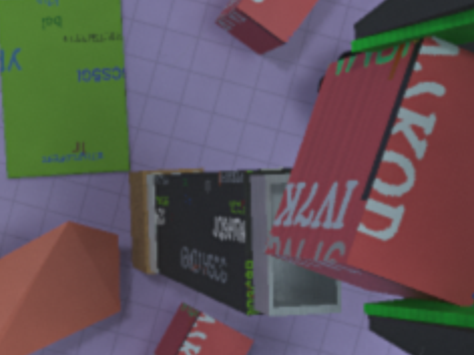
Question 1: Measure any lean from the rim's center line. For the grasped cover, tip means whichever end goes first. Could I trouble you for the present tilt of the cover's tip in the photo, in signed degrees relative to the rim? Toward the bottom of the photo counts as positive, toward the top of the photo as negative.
+2°

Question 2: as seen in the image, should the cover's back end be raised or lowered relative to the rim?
it should be lowered.

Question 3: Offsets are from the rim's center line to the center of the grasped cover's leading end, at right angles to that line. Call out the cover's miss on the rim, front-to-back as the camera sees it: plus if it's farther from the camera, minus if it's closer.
-4.4 mm

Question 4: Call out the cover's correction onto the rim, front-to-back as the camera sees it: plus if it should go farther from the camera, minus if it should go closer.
+4.4 mm

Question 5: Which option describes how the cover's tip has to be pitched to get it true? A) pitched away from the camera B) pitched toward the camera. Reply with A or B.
A

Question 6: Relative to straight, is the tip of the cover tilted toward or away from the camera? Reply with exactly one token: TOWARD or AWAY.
TOWARD

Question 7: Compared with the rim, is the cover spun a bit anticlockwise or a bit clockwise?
clockwise

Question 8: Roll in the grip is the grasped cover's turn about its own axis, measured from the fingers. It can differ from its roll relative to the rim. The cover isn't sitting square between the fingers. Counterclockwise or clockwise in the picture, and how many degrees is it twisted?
Clockwise, 23°

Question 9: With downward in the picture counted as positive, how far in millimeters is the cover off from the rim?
-13.8 mm

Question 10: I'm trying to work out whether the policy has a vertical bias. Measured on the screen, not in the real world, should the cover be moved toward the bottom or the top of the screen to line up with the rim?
Bottom

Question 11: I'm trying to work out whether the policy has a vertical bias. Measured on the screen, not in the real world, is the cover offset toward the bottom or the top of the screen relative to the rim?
Top
